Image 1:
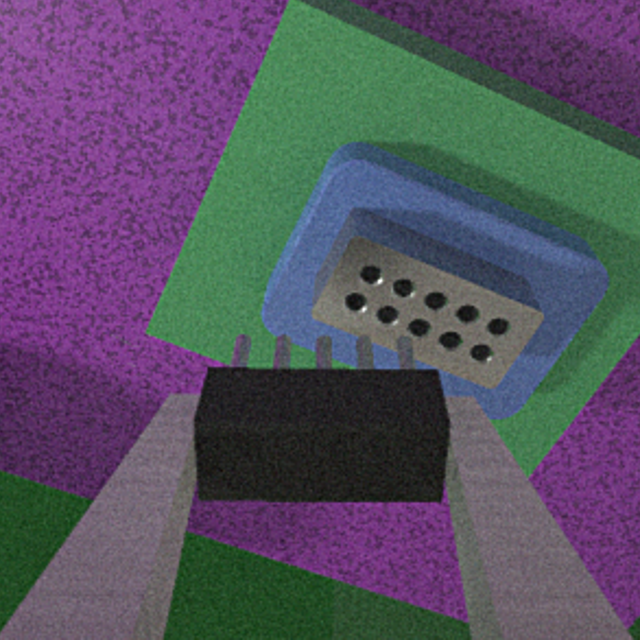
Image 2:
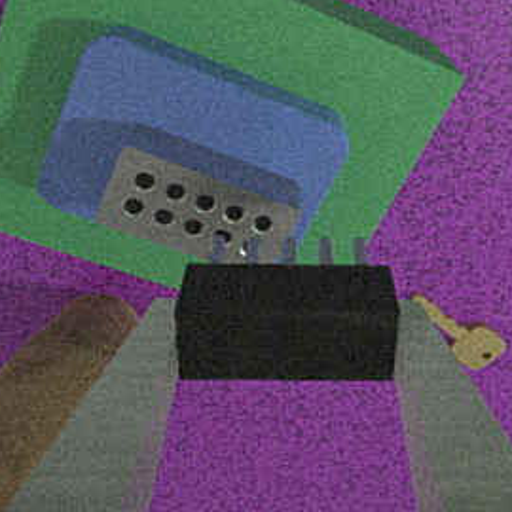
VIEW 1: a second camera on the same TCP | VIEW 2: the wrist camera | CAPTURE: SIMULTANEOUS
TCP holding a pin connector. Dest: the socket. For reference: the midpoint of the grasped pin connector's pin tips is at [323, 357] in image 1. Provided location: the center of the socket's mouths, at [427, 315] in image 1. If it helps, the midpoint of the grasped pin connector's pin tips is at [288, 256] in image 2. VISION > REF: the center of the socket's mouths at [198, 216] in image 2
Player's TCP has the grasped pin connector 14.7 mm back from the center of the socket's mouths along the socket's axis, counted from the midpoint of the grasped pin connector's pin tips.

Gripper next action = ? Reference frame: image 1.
Twist the pin connector 24 degrees clockwise, as seen from its back end. Shift the pin connector 22.5 mm right and 2.5 mm away from the camera. Then slide it straight in.
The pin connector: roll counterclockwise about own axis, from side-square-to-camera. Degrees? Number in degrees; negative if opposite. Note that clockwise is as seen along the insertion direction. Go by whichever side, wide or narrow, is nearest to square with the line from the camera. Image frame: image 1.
0
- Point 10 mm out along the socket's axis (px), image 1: [432, 346]
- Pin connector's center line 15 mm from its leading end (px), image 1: [322, 417]
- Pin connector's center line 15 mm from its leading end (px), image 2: [287, 306]
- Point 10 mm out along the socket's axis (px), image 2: [192, 242]
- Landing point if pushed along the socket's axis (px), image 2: [287, 217]
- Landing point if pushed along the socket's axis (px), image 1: [326, 311]
